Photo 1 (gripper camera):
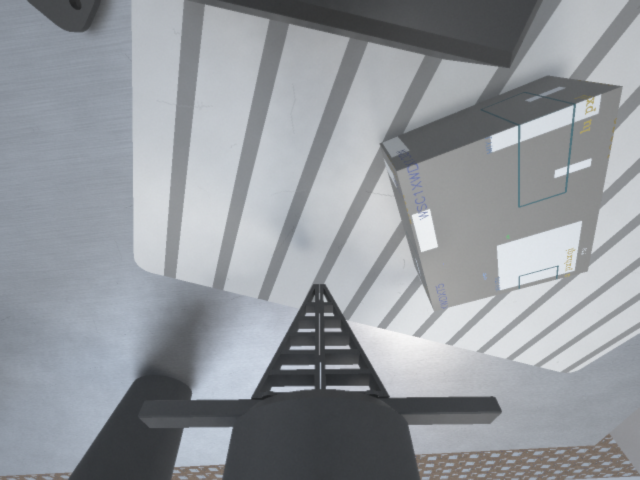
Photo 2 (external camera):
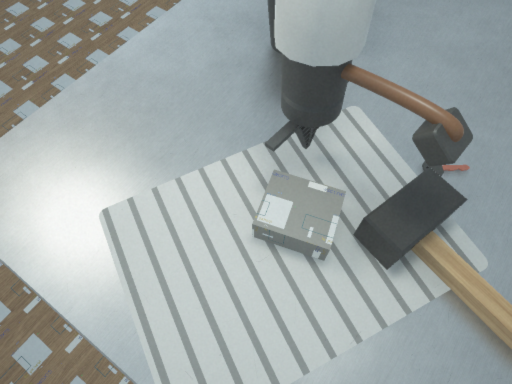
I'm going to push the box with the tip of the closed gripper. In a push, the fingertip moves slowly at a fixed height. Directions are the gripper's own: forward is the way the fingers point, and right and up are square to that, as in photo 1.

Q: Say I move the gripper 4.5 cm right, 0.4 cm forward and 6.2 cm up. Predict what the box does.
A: It slides, and turns clockwise by about 20° (seen from above).
